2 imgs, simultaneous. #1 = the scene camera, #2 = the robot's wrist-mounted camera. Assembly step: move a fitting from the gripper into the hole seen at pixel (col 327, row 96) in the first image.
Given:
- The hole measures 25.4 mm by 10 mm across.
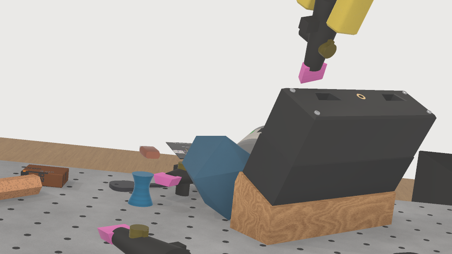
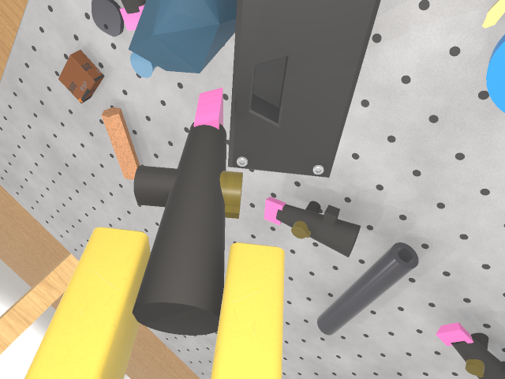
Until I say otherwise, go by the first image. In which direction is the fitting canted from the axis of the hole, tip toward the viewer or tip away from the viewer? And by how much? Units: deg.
10° away
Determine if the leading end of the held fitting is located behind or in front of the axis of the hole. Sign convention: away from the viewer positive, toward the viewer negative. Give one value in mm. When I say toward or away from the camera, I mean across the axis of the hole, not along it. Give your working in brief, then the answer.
The first image: tip at [308, 78], hole at [327, 96]
The second image: tip at [212, 109], hole at [267, 91]
Let g be the gap along the axis, d the offset away from the first image's camera, and s the offset to the right in the first image
s ≈ -18.0 mm
In the first image it looks 5.5 mm out along the axis: 0.93 g + 0.36 d + 0.01 s = 5.5
In the second image it looks 7.0 mm out along the axis: 0.52 g - 0.69 d - 0.51 s = 7.0
Solving: g = 3.8 mm, d = 6.0 mm
So: +6.0
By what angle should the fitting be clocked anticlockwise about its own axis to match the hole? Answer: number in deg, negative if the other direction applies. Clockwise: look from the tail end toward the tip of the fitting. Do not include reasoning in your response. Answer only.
-1
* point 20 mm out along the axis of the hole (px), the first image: [338, 73]
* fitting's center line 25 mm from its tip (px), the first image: [317, 50]
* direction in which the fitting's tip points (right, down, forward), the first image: [-0.19, 0.79, 0.59]
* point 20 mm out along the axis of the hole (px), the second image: [264, 127]
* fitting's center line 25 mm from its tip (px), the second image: [202, 170]
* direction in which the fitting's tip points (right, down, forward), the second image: [0.06, -0.83, 0.55]
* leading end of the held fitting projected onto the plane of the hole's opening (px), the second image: [213, 103]
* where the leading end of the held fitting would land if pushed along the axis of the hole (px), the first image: [306, 83]
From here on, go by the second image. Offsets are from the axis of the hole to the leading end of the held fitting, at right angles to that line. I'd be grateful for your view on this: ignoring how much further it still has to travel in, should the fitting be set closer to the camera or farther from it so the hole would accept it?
closer
